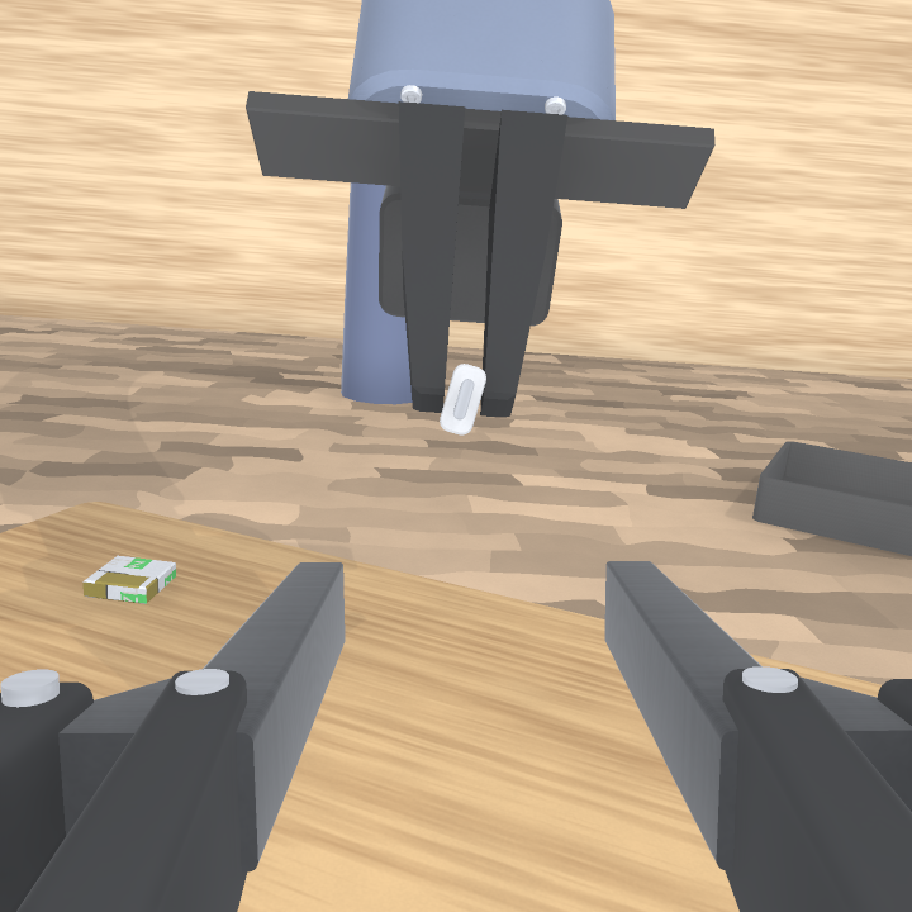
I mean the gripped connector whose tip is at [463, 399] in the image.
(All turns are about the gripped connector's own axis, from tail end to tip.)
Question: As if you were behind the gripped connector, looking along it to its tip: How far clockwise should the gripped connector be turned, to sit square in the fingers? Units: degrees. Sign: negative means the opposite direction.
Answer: 12
